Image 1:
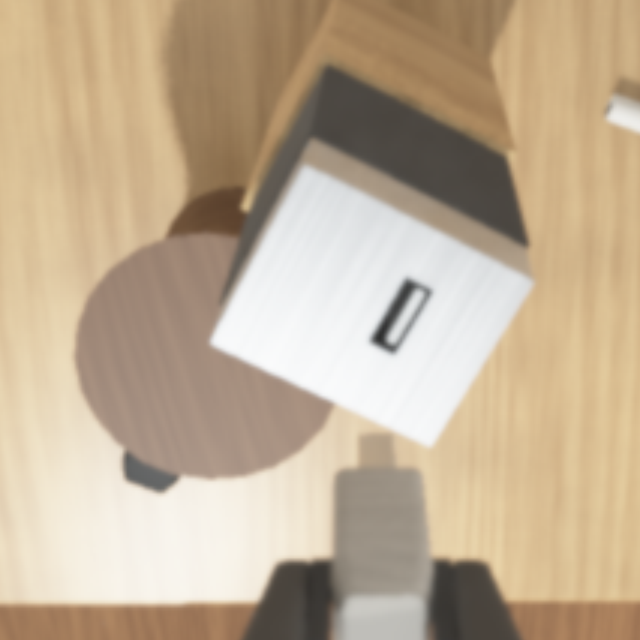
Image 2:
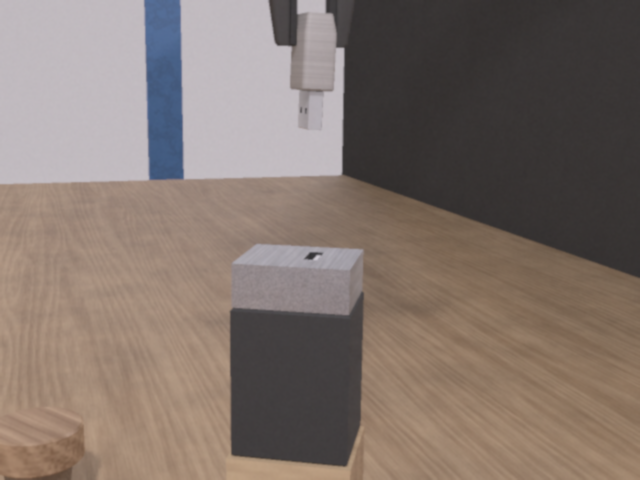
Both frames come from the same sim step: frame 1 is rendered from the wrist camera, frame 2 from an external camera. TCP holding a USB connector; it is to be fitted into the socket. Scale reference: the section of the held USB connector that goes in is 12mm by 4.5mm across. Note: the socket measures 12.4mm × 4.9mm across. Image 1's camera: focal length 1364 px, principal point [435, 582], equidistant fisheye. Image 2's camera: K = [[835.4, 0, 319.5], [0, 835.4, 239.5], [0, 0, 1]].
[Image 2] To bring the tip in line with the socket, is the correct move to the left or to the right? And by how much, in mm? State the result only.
2 mm right
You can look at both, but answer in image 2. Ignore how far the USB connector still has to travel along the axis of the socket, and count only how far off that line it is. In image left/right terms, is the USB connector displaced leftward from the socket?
Yes
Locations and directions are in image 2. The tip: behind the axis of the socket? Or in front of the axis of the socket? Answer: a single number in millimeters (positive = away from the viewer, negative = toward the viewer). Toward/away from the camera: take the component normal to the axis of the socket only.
-4
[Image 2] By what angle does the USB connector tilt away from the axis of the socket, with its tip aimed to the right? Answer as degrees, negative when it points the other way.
-2
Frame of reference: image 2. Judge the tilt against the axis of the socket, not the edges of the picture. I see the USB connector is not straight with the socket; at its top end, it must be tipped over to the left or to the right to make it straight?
It must be tipped to the left.
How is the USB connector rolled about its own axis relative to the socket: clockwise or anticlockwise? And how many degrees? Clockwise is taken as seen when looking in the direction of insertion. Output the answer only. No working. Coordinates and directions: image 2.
28° anticlockwise
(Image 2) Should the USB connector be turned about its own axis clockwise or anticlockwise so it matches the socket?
Clockwise
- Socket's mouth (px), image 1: [400, 316]
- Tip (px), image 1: [375, 475]
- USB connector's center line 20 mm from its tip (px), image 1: [380, 565]
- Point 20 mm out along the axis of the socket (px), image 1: [400, 374]
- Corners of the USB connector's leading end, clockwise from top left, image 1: [357, 432], [394, 432], [393, 516], [358, 516]
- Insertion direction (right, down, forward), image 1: [-0.02, -0.56, 0.83]
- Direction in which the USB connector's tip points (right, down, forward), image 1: [-0.06, -0.57, 0.82]
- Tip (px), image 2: [309, 128]
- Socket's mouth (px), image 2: [313, 256]
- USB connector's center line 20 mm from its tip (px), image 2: [312, 64]
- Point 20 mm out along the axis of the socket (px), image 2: [314, 196]
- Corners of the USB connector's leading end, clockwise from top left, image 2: [297, 127], [310, 127], [321, 130], [308, 129]
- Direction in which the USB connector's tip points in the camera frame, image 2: [-0.05, 0.98, 0.19]
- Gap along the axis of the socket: 42 mm
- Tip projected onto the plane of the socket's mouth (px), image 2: [307, 258]
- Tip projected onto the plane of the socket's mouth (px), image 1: [380, 335]
